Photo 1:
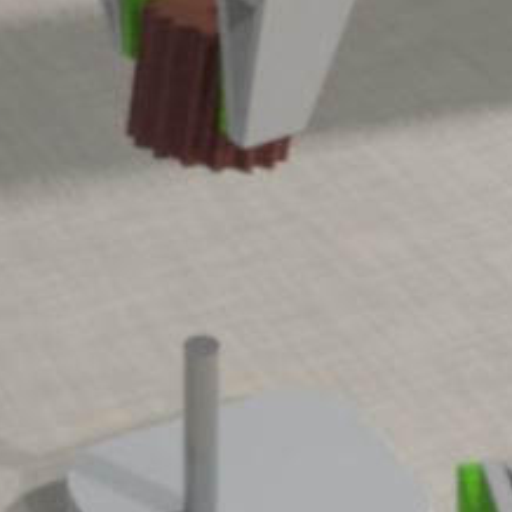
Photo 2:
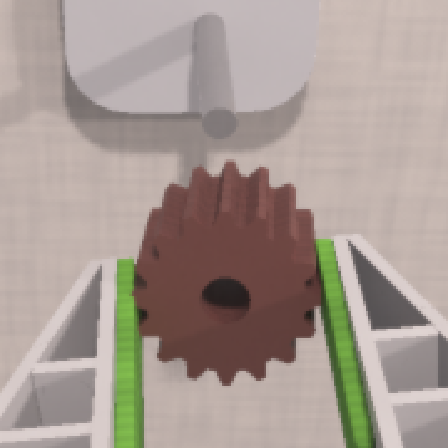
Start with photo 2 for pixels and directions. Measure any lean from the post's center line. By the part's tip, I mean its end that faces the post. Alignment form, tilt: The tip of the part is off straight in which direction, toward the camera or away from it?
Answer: The tip is off straight by 12° away from the camera.

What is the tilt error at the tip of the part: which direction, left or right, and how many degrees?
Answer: Right, 4°

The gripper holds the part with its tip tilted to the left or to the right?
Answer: The tip is tilted to the right.

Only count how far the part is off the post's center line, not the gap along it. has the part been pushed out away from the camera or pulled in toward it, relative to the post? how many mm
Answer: pulled in toward the camera, 0.9 mm
